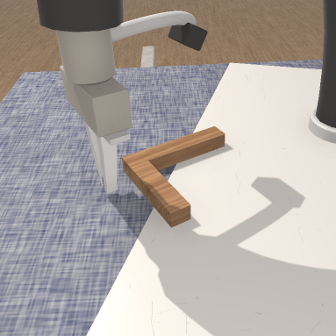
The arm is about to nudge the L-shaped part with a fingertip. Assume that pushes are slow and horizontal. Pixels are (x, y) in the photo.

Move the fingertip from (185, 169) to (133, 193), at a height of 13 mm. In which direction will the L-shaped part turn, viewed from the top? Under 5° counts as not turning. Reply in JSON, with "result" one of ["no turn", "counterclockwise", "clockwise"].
{"result": "clockwise"}
